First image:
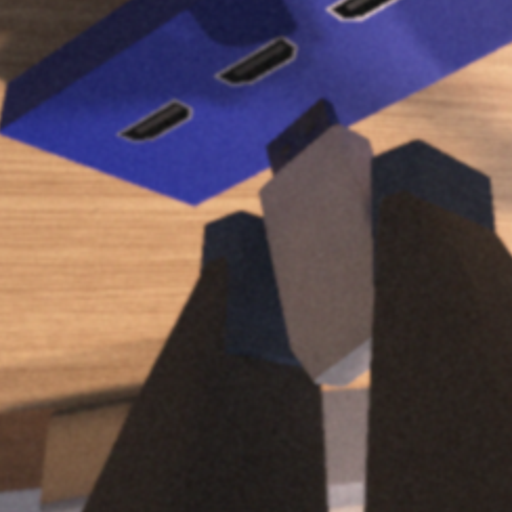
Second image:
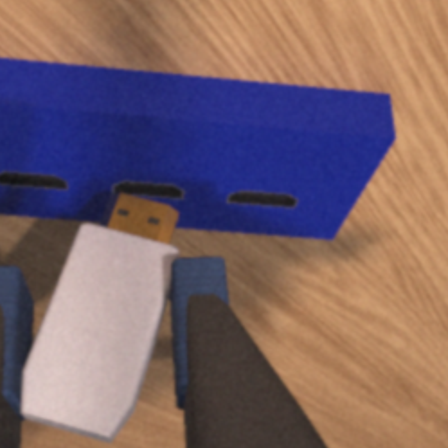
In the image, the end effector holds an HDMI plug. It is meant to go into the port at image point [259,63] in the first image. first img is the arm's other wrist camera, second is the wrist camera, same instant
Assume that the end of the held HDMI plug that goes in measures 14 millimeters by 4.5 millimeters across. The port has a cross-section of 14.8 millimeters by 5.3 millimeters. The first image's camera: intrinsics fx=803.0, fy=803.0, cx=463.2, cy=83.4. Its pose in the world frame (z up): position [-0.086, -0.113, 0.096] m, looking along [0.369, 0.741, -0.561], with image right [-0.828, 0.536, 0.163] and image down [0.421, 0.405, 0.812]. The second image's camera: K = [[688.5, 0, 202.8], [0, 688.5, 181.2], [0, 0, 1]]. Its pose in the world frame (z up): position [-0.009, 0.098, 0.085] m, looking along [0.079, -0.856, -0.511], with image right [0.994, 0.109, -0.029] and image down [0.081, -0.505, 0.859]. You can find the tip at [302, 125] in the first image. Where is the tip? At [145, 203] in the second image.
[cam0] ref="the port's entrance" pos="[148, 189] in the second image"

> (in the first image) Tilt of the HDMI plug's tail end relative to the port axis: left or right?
Right
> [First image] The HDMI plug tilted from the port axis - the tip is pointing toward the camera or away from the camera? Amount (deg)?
Away, 9.8°
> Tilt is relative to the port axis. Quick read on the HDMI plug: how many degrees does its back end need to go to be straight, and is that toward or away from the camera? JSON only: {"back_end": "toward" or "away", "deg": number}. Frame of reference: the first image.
{"back_end": "away", "deg": 9.8}
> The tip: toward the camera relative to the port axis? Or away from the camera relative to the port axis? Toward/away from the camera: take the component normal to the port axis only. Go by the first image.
Away
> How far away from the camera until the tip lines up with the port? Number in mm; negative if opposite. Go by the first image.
-7
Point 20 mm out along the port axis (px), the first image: [262, 165]
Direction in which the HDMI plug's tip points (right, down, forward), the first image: [-0.33, -0.69, 0.65]
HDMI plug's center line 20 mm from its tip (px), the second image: [112, 295]
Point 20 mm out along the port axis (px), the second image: [141, 275]
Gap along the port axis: 9 mm
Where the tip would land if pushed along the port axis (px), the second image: [148, 166]
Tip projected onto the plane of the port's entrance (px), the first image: [299, 85]
